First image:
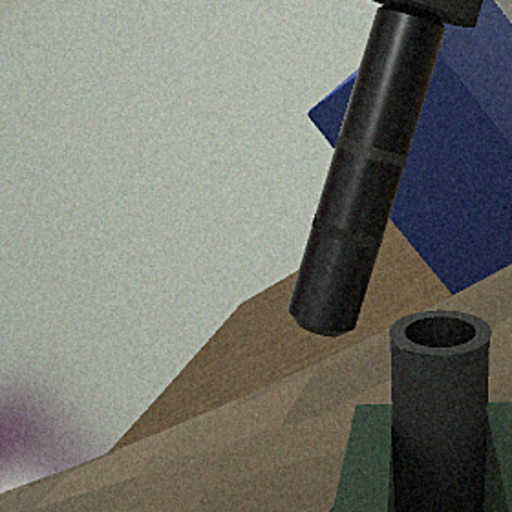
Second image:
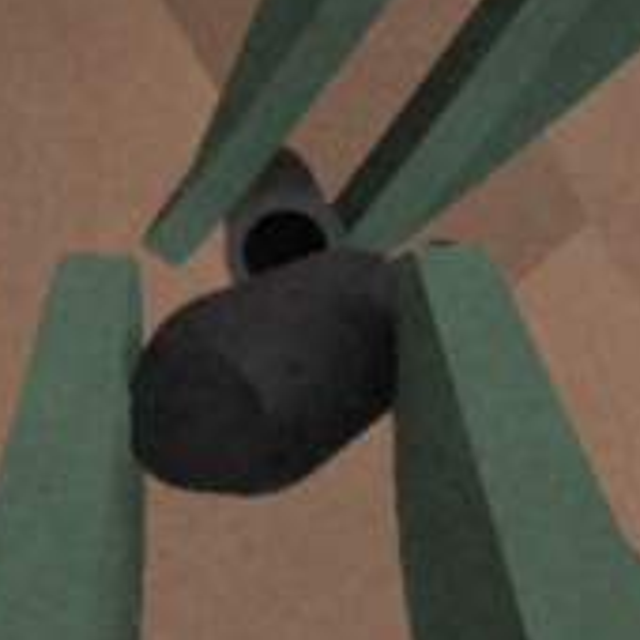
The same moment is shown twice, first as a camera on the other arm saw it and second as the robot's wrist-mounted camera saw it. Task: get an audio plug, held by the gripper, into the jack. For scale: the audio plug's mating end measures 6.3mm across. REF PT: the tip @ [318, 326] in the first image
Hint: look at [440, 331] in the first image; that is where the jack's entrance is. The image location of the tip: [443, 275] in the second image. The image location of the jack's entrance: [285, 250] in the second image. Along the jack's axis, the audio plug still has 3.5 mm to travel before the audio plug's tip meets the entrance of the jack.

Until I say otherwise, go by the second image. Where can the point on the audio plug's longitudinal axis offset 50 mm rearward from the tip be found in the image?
[247, 390]

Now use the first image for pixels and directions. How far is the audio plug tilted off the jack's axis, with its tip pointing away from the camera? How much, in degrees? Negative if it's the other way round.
-9

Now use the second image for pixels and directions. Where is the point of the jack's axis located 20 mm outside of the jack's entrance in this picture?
[297, 295]

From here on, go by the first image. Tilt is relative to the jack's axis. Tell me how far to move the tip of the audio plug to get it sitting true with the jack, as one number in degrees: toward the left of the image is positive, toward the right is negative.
-18°

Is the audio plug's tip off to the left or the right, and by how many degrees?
The left, 18°

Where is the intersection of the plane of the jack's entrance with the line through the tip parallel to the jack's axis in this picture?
[320, 360]

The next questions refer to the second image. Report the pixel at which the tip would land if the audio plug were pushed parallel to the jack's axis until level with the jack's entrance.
[437, 268]

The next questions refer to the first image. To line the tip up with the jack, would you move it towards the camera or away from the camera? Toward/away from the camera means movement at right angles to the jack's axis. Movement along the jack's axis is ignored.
Away

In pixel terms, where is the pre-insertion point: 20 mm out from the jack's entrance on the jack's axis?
[440, 135]

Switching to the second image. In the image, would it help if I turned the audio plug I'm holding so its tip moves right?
No

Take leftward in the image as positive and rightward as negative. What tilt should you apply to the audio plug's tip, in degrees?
19°
